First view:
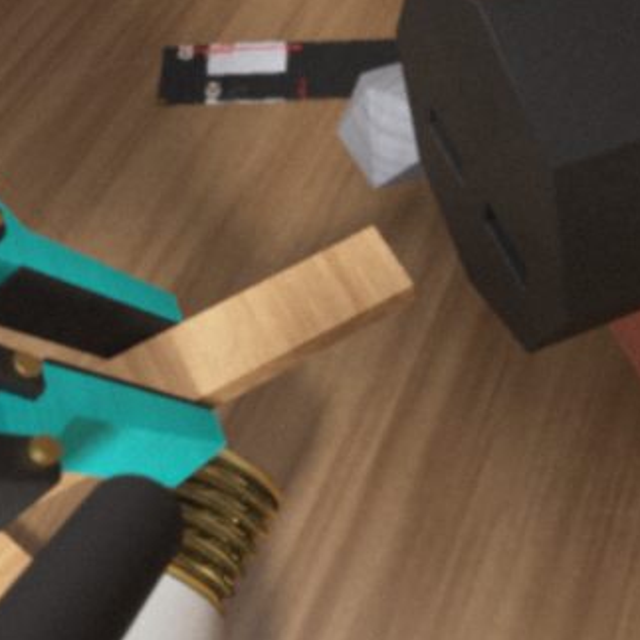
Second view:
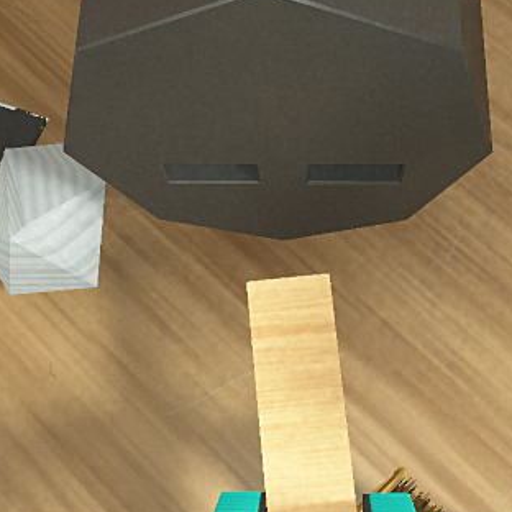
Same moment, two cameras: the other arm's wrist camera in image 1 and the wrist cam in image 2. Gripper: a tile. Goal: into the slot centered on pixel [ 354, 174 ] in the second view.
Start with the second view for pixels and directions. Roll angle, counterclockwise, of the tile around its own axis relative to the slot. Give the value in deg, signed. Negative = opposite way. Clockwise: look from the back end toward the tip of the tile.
1
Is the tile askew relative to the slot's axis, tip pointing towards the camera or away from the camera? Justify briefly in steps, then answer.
Tip at [288, 280]
30 mm back along its center line: [303, 425]
If it were straight, that would be at [285, 424]
The difference has a component of 2.2 px away from the camera
At about 0.77 px/mm, that's 2.2 / 0.77 = 2.9 mm
Its back end leans asin(2.9 / 30) = 6° that way, so its tip points towards the camera
=> Towards
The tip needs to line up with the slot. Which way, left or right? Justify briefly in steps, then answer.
Tip at [288, 280], slot at [354, 174]
Gap along the axis ≈ 17.4 mm
Pushed straight in, it lands at [289, 204]
Its miss has a component of 65.2 px left
Scale that way ≈ 4.86 px/mm
Offset = 65.2 / 4.86 = 13.4 mm
=> Right
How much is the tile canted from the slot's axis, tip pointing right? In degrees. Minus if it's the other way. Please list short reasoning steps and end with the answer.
Tip at [288, 280]
30 mm back along its center line: [303, 425]
If it were straight, that would be at [285, 424]
The difference has a component of 16.9 px right
At about 5.06 px/mm, that's 16.9 / 5.06 = 3.3 mm
Its back end leans asin(3.3 / 30) = 6° that way, so its tip points left
=> -6
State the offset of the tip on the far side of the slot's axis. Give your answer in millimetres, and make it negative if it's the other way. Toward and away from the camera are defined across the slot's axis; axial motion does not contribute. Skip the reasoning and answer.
12.8
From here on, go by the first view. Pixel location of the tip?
[395, 262]
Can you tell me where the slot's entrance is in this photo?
[504, 244]
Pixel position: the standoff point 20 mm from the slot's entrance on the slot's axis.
[406, 278]
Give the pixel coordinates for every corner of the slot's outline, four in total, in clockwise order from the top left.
[484, 199], [525, 269], [523, 290], [483, 221]
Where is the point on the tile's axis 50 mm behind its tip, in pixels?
[164, 382]
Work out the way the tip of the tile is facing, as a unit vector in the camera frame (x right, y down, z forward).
[0.85, -0.45, 0.27]
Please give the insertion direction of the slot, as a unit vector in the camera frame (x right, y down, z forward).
[0.91, -0.32, 0.28]
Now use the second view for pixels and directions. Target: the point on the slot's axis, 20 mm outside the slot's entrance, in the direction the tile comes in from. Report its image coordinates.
[356, 269]
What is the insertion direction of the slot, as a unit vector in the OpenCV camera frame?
[0.01, -0.96, 0.29]
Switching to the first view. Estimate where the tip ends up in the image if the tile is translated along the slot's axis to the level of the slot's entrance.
[473, 234]
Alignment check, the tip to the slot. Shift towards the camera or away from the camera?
Towards
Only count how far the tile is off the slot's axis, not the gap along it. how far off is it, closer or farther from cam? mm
farther, 18.1 mm
